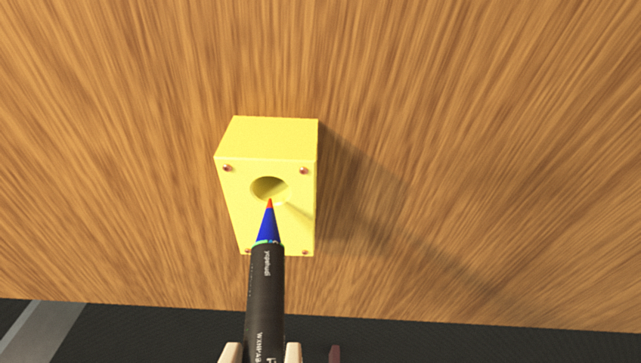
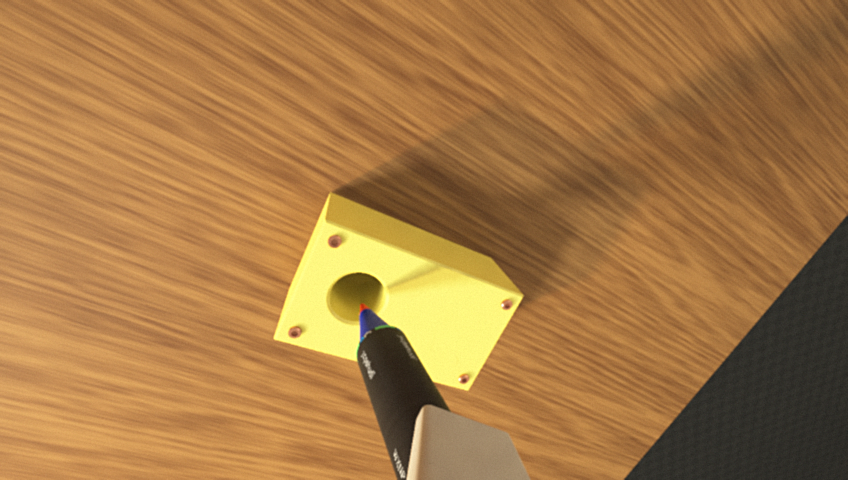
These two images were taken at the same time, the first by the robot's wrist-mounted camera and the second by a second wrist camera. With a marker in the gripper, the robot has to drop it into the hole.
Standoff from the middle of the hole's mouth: 4.0 mm
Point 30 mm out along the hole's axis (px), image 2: (360,352)
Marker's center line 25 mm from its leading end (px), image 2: (380,345)
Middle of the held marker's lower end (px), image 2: (362,305)

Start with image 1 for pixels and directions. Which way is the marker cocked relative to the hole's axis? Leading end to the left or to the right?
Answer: Left
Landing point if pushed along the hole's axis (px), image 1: (271,193)
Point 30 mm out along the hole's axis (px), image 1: (260,240)
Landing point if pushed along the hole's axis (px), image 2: (361,299)

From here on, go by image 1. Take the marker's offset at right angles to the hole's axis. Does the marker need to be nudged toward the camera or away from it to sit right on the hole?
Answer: Toward it

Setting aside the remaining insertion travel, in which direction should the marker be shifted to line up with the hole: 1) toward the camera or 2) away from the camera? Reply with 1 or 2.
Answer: 1
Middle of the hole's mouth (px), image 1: (270,191)
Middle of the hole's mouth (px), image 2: (358,298)

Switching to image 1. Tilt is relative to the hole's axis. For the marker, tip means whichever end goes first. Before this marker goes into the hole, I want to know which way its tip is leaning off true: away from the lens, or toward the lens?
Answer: Toward the lens

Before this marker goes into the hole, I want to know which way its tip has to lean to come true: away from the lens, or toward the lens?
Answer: Away from the lens
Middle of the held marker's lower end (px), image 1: (270,198)
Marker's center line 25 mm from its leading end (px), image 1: (268,244)

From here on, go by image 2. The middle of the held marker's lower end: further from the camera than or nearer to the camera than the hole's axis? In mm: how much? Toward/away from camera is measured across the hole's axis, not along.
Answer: 0.4 mm further

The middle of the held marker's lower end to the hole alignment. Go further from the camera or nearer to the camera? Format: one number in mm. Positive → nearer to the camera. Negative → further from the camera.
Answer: +0.4
